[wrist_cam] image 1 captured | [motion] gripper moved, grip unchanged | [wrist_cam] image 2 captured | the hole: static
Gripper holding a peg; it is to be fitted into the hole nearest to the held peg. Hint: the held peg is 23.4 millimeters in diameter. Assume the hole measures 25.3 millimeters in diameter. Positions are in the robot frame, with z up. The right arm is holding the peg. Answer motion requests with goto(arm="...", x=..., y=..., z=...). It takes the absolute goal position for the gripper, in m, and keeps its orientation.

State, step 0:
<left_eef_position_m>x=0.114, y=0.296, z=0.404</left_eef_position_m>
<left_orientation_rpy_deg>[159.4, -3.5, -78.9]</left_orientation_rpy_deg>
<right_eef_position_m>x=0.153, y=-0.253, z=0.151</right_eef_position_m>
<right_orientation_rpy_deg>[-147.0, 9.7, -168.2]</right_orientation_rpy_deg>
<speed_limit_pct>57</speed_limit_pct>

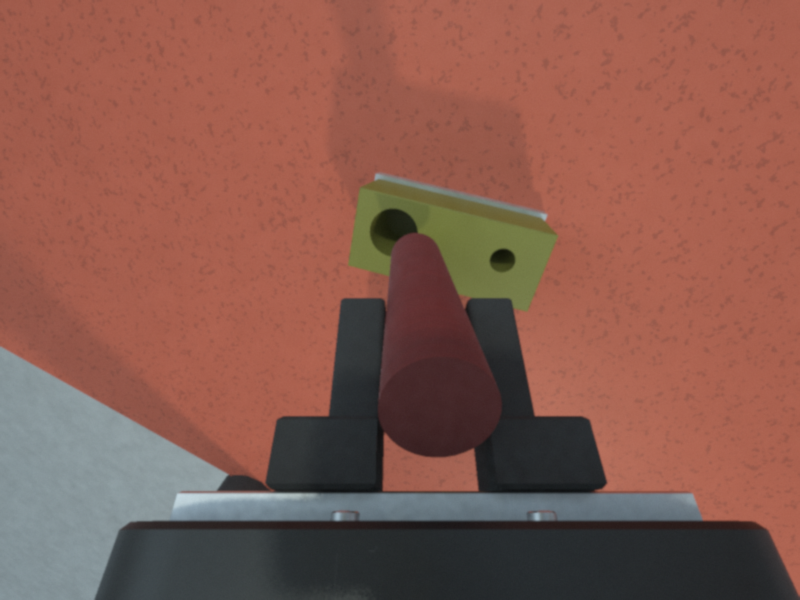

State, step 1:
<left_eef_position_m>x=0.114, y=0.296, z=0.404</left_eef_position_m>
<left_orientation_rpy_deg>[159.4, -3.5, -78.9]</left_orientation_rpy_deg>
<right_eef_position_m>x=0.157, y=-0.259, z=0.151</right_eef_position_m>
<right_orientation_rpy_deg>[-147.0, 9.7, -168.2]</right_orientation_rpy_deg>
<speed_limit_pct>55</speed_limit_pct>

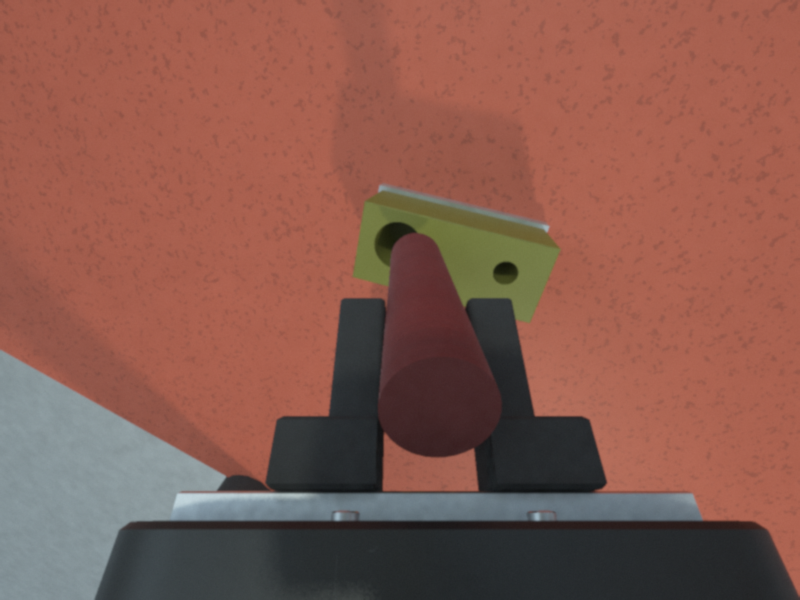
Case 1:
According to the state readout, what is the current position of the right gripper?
x=0.157, y=-0.259, z=0.151
